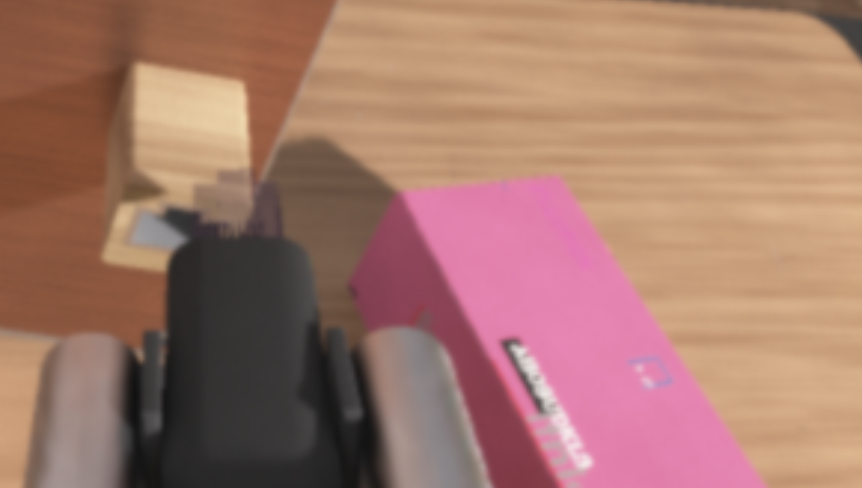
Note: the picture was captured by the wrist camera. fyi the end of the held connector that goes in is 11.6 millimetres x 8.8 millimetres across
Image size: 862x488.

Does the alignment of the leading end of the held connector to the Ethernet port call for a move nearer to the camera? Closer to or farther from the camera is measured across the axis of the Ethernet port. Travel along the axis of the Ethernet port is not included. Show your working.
Tip at [235, 200], Ethernet port at [175, 233]
Gap along the axis ≈ 8.0 mm
Pushed straight in, it lands at [232, 156]
Its miss has a component of 76.0 px nearer to the camera
Scale that way ≈ 4.45 px/mm
Offset = 76.0 / 4.45 = 17.1 mm
Answer: no
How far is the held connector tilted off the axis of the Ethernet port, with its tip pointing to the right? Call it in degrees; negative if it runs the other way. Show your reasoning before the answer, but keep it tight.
Tip at [235, 200]
30 mm back along its center line: [244, 364]
If it were straight, that would be at [246, 401]
The difference has a component of 1.8 px to the left
At about 8.52 px/mm, that's 1.8 / 8.52 = 0.2 mm
Its rear end leans asin(0.2 / 30) = 0° that way
Answer: 0
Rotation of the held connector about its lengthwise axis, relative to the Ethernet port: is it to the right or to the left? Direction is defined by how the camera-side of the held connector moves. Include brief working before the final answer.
Across its tip, its midline runs from [193, 201] to [277, 200]
Matched to the Ethernet port, that would run from [194, 191] to [275, 209]
So it's rolled about 15° to the left
Answer: left
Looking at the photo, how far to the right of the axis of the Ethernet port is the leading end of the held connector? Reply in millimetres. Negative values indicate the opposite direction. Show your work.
Tip at [235, 200], Ethernet port at [175, 233]
Gap along the axis ≈ 8.0 mm
Pushed straight in, it lands at [232, 156]
Its miss has a component of 58.9 px to the right
Scale that way ≈ 6.76 px/mm
Offset = 58.9 / 6.76 = 8.7 mm
Answer: +8.7
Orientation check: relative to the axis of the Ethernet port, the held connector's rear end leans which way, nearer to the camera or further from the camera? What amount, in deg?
nearer, 13 degrees
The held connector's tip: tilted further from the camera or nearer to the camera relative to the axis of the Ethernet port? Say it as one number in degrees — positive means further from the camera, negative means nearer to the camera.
+13
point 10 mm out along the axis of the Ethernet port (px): [176, 289]
